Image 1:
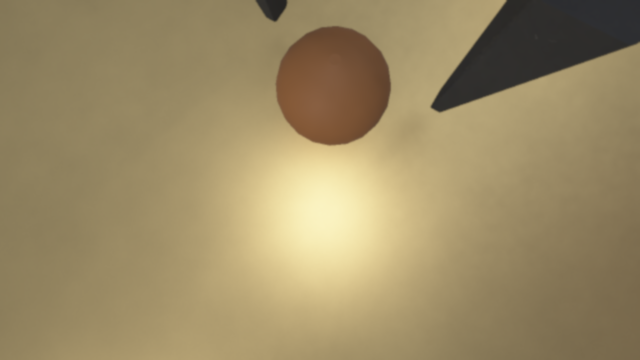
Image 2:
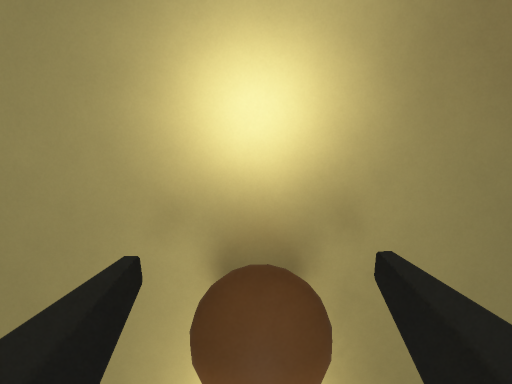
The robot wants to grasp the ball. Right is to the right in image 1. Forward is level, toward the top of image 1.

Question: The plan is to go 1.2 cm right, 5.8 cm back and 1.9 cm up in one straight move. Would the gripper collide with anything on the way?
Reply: Yes.
